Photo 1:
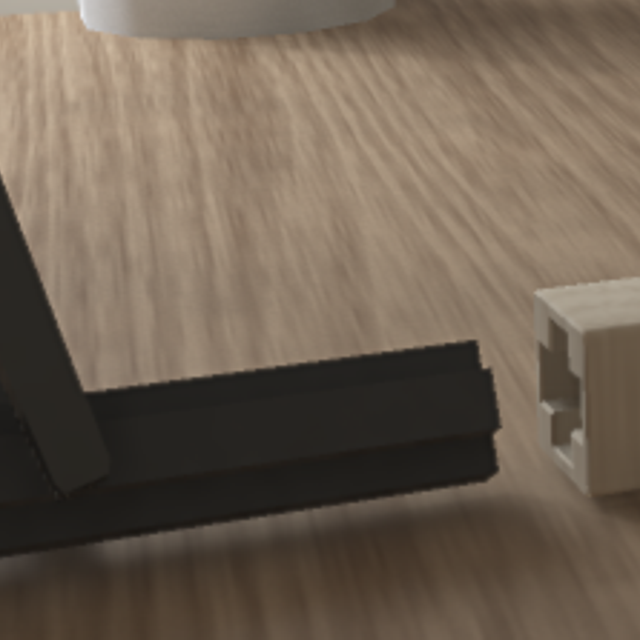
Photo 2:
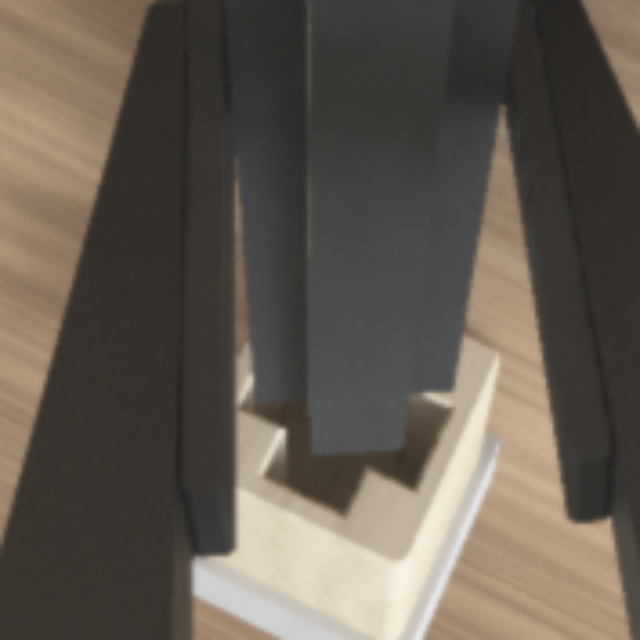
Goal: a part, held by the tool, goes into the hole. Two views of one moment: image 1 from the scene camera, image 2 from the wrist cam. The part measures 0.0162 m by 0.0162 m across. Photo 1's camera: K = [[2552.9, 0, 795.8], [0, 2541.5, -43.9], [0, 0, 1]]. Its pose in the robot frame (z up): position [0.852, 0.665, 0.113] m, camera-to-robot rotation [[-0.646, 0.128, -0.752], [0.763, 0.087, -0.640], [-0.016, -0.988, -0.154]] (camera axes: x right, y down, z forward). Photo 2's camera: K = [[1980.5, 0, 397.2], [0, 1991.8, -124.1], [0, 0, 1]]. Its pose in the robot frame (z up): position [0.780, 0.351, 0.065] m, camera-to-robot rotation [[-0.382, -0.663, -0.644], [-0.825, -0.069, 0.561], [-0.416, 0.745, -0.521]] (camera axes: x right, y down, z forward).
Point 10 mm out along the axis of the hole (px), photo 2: (346, 364)
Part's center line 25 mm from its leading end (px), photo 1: (275, 440)
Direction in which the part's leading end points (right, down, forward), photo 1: [0.92, -0.07, 0.38]
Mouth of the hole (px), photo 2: (345, 405)
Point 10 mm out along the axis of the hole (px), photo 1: (480, 403)
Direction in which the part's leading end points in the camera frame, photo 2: [-0.03, 0.56, 0.83]

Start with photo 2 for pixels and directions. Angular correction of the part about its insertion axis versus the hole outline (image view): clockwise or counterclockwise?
clockwise

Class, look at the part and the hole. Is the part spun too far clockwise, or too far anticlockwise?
anticlockwise
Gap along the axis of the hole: 10 mm

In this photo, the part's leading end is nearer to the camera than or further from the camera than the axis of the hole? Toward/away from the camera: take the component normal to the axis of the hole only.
Further
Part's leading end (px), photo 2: (351, 354)
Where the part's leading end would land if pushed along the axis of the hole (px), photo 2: (350, 395)
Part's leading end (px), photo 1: (481, 410)

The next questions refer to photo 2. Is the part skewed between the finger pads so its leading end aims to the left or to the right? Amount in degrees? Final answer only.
3° left
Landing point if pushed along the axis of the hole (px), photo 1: (560, 399)

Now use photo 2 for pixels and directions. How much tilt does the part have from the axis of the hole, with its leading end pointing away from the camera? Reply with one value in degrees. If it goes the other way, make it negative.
0
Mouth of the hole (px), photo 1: (559, 391)

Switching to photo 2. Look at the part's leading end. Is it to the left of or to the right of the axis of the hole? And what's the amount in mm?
0 mm

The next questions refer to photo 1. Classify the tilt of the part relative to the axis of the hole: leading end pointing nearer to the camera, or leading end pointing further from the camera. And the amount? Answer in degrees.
0°
